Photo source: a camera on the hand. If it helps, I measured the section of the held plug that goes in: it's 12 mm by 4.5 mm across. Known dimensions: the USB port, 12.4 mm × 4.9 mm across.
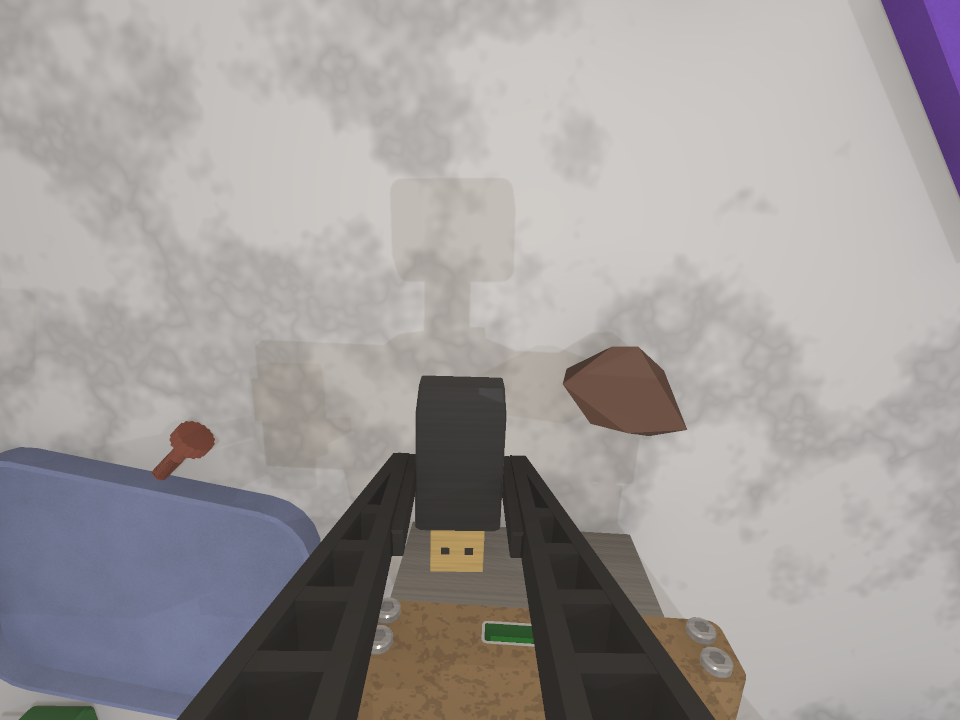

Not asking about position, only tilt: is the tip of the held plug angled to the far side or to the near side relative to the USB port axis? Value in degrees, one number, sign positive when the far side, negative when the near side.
0
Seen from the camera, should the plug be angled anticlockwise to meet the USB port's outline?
No
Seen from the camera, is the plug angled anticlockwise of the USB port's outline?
Yes
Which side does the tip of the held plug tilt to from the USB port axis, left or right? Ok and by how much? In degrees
0°
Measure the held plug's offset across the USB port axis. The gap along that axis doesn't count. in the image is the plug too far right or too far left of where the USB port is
too far left
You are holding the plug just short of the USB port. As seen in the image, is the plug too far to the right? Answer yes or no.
No
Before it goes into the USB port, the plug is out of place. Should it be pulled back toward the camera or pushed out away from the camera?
Pulled back
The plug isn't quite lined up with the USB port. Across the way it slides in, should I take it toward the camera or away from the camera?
toward
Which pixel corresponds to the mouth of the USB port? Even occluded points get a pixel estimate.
(512, 633)
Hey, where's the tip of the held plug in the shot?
(456, 565)
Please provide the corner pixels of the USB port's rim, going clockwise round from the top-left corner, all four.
(485, 623), (538, 626), (540, 644), (484, 640)
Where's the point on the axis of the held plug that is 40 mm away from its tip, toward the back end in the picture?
(461, 404)
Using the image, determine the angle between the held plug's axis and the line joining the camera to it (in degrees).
51°
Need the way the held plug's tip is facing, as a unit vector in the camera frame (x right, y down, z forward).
[-0.04, 0.96, 0.27]
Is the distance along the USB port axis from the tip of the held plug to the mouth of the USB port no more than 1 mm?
No
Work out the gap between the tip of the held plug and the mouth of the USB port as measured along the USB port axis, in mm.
12 mm
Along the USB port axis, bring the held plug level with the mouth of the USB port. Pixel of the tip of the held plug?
(455, 608)
